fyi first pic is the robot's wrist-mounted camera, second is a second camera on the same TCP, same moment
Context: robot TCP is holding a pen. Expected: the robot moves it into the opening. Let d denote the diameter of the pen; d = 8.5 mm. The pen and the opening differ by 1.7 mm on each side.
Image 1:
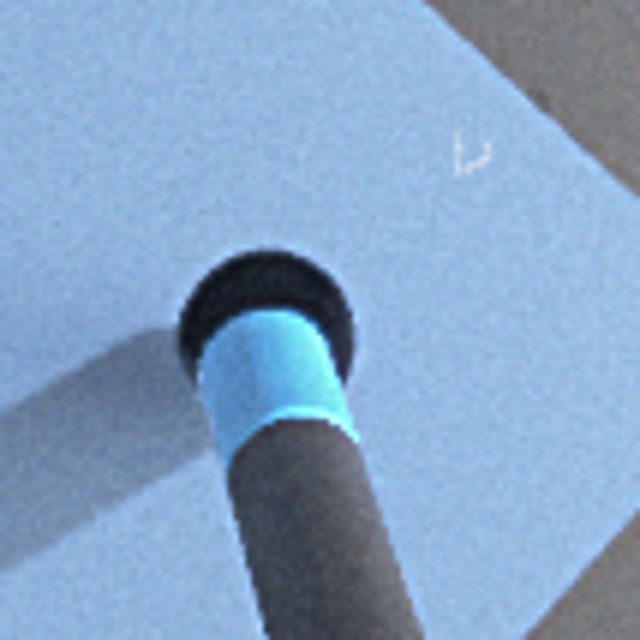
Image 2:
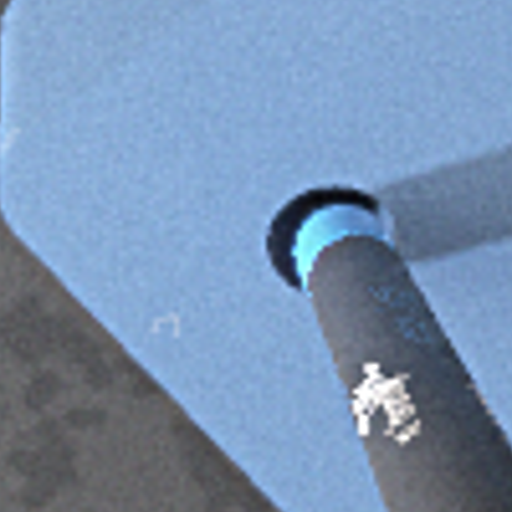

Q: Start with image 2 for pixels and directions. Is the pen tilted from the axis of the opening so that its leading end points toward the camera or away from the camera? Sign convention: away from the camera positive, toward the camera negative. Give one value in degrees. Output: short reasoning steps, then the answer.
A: If it were straight, the pen would be seen about 32° from end-on
It's seen about 12° from end-on
Its tail end leans 32 - 12 = 20° toward the camera, so its leading end points away from the camera
So: 20
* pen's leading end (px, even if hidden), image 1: (261, 364)
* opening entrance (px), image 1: (265, 343)
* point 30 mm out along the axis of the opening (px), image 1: (293, 412)
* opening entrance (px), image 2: (331, 241)
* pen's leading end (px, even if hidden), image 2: (341, 249)
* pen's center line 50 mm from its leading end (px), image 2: (407, 388)
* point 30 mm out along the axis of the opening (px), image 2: (374, 436)
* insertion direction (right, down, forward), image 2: [0.02, -0.40, 0.91]
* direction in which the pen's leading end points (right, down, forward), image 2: [0.07, -0.07, 1.00]
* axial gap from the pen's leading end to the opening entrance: 2.9 mm
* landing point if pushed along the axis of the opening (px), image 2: (337, 233)
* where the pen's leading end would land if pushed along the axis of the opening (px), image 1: (259, 358)
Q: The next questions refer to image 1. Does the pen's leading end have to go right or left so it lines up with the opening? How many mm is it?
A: right, 0.4 mm
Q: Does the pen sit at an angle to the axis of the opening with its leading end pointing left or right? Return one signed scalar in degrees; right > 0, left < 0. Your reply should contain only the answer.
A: -6
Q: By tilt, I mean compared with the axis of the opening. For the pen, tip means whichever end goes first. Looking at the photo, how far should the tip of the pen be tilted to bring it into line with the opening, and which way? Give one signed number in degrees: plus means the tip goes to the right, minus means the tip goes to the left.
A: 6°
